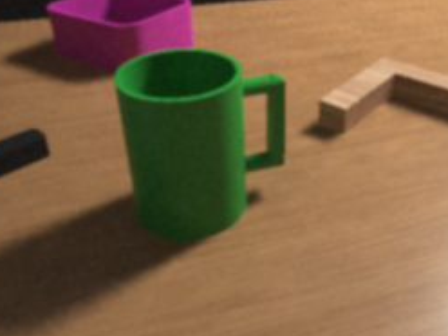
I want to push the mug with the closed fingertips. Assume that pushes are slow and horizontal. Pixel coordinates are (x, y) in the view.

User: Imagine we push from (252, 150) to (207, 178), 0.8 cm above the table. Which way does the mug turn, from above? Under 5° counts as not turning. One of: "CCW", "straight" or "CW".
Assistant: CCW
